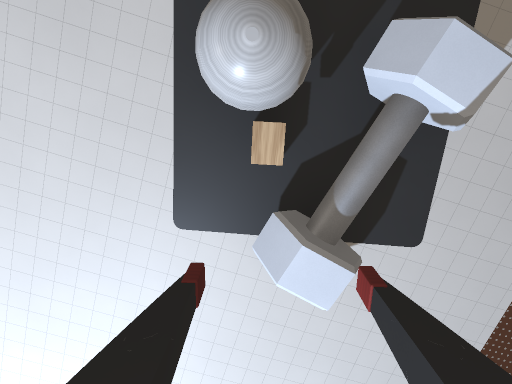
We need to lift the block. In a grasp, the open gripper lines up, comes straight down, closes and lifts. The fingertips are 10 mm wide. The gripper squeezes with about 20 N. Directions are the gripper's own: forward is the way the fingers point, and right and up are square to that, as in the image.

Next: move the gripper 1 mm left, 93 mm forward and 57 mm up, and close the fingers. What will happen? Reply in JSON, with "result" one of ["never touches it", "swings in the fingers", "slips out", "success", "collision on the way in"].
{"result": "success"}
